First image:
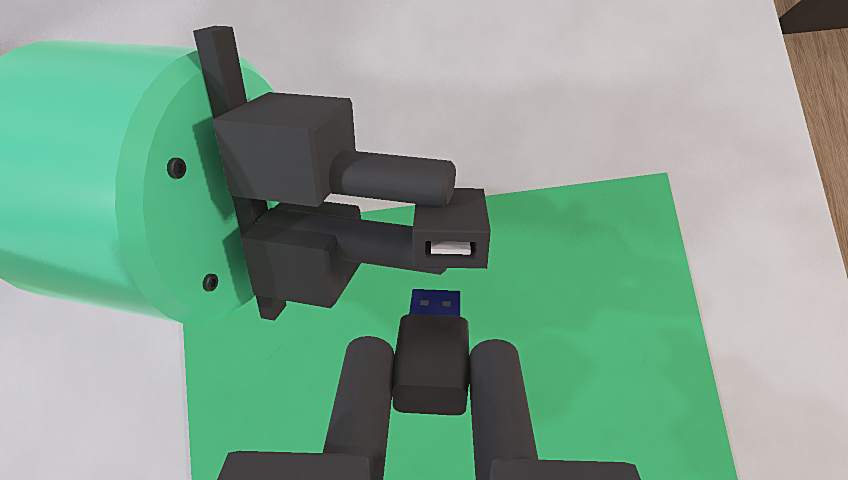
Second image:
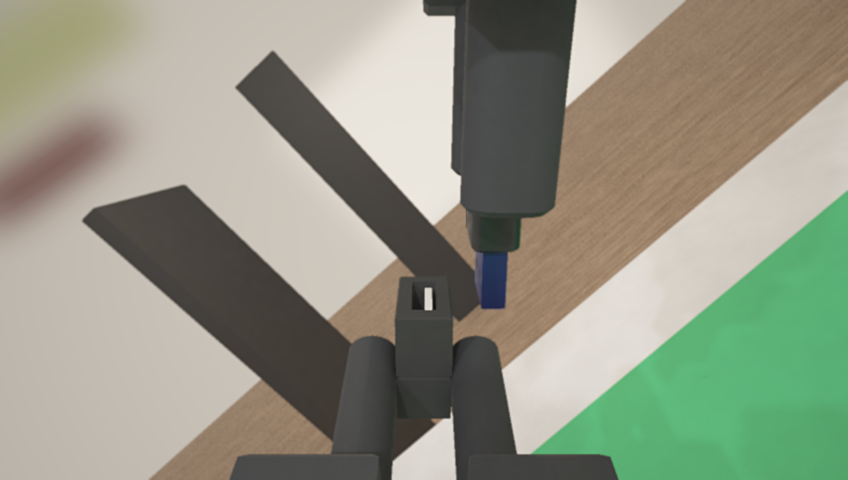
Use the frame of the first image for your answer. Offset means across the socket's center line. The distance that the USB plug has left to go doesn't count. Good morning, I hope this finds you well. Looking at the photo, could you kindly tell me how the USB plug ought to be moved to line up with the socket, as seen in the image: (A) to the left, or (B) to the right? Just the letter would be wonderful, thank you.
B

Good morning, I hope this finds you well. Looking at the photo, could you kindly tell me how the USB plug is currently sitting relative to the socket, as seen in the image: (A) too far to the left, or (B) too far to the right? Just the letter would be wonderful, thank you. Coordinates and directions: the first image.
A

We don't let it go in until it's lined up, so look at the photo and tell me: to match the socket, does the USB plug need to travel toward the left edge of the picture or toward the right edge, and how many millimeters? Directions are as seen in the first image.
Toward the right edge, 4 mm

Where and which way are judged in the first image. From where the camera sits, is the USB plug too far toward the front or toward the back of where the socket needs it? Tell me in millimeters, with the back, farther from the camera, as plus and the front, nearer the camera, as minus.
+13 mm

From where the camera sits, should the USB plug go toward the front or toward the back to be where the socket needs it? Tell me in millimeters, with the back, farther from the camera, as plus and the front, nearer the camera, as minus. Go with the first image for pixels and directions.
-13 mm

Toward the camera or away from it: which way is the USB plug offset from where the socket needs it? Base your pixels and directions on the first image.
Away
